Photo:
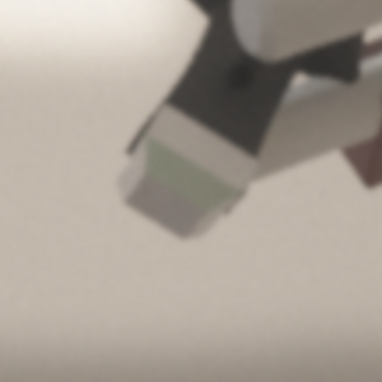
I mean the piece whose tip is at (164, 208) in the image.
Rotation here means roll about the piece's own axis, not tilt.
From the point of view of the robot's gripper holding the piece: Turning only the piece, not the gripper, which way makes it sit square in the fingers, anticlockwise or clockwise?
Clockwise
